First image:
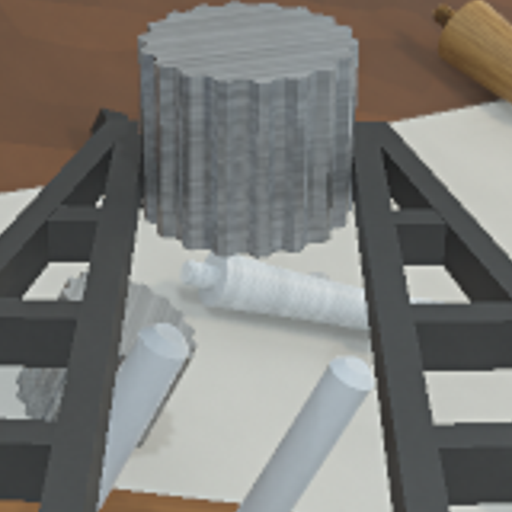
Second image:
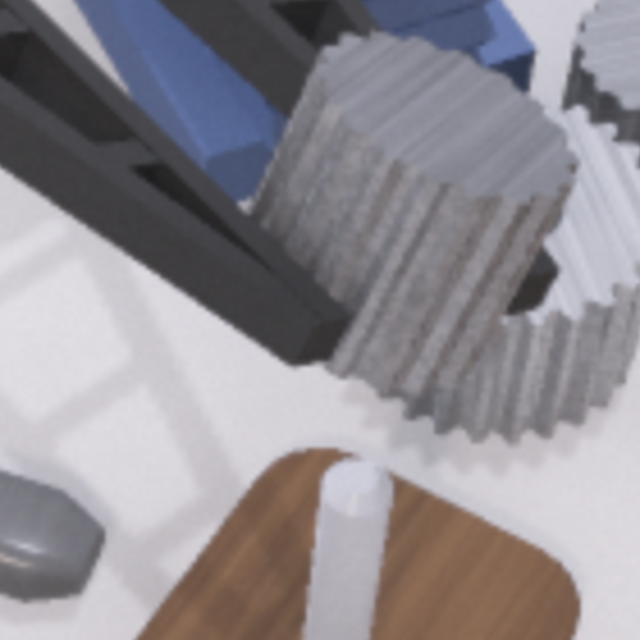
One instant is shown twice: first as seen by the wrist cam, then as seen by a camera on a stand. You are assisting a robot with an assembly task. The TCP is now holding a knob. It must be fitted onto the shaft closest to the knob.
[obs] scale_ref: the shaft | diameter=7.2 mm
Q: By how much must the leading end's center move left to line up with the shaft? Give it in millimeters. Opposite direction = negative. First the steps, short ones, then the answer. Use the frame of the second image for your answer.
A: Leading end at (352, 306), shaft at (358, 478)
Gap along the axis ≈ 23.4 mm
Pushed straight on, it lands at (334, 453)
Its miss has a component of 27.3 px left
Scale that way ≈ 9.93 px/mm
Offset = 27.3 / 9.93 = 2.7 mm
So: -2.7
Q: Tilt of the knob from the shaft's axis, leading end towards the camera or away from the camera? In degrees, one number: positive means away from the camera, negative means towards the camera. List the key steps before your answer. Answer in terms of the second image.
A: If it were straight, the knob would be seen about 40° from end-on
It's seen about 60° from end-on
Its upper end leans 60 - 40 = 20° away from the camera, so its leading end points towards the camera
So: -20
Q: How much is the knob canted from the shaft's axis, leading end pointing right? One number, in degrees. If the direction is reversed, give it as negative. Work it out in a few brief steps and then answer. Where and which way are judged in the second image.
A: Leading end at (352, 306)
20 mm back along its center line: (440, 132)
If it were straight, that would be at (370, 161)
The difference has a component of 65.8 px right
At about 11.27 px/mm, that's 65.8 / 11.27 = 5.8 mm
Its upper end leans asin(5.8 / 20) = 17° that way, so its leading end points left
So: -17
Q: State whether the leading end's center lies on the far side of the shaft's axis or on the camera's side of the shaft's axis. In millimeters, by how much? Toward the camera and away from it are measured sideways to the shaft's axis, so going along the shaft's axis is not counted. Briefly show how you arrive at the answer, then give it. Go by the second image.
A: The second image: leading end at (352, 306), shaft at (358, 478)
The first image: leading end at (246, 205), shaft at (169, 332)
Let g be the gap along the axis, d the offset away from the second image's camera, and s the offset to the right in the second image
s ≈ -2.7 mm
In the second image it looks 15.9 mm out along the axis: 0.59 g + 0.81 d + 0.01 s = 15.9
In the first image it looks 18.2 mm out along the axis: 0.86 g - 0.43 d + 0.28 s = 18.2
Solving: g = 23.4 mm, d = 2.6 mm
So: 2.6 mm to the far side
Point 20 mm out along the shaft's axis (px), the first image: (234, 213)
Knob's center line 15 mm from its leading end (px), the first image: (247, 94)
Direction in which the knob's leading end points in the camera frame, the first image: [-0.01, 0.95, 0.32]
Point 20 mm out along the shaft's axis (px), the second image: (375, 354)
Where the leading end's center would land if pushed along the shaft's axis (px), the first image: (167, 348)
